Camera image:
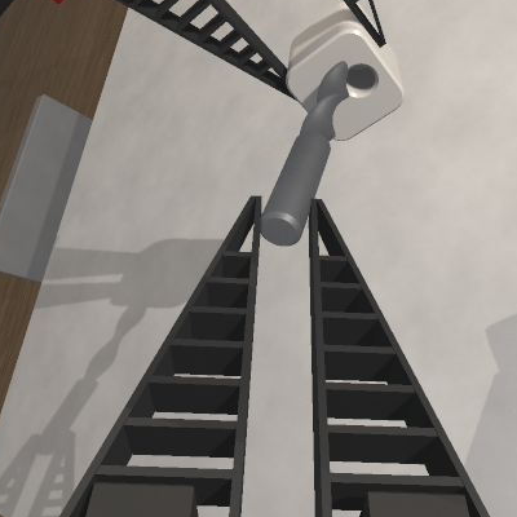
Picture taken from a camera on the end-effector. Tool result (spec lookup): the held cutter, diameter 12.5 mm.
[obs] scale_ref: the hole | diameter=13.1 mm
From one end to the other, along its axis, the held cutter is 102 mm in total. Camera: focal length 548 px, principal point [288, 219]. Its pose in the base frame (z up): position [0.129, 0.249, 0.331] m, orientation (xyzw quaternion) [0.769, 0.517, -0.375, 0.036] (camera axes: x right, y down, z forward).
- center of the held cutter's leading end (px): [340, 74]
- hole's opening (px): [360, 81]
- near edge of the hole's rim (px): [359, 66]
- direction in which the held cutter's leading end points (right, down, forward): [0.24, -0.62, 0.75]
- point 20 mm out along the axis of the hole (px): [362, 103]
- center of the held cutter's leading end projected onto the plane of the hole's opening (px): [340, 70]
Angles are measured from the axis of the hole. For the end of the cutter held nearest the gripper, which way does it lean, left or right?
left
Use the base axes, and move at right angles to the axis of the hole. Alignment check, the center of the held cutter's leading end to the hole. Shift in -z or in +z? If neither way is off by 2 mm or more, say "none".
-z
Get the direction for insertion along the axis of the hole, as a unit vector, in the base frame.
[-0.93, 0.00, -0.38]
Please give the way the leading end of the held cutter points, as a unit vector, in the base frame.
[-0.87, 0.14, -0.48]
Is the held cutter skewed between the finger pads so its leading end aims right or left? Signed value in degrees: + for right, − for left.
13
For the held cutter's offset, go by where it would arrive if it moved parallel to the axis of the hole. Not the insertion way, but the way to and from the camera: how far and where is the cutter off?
5.6 mm too close to the camera
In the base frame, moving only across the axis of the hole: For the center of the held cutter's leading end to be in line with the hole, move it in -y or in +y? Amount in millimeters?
+y, 3.7 mm
